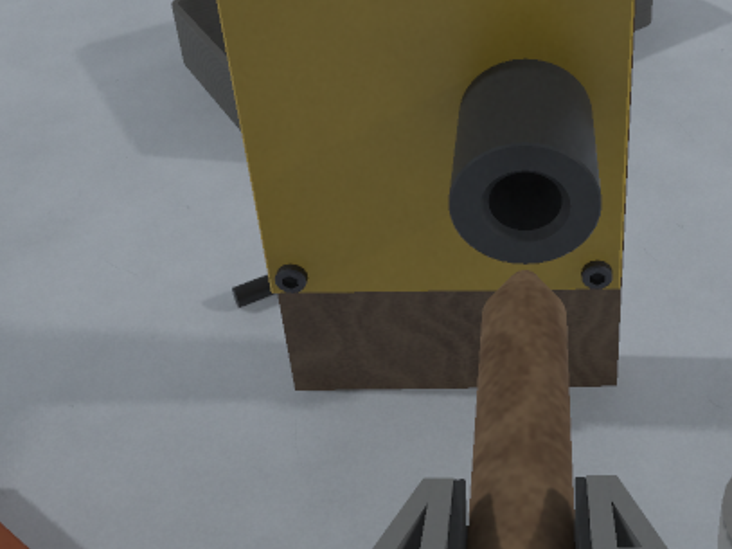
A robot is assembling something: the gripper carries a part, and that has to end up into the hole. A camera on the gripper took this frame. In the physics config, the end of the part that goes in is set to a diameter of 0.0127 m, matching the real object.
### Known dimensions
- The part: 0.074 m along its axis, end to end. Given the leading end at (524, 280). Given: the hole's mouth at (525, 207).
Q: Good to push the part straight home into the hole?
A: Yes. It's lined up and straight, so guide it straight in.
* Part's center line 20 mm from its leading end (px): (523, 382)
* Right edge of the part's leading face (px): (538, 280)
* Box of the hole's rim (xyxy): [488, 177, 562, 235]
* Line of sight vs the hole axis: 39°
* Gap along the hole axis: 18.2 mm
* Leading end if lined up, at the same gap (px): (524, 280)
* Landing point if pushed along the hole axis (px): (525, 206)
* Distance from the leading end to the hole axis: 0.0 mm
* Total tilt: 0°
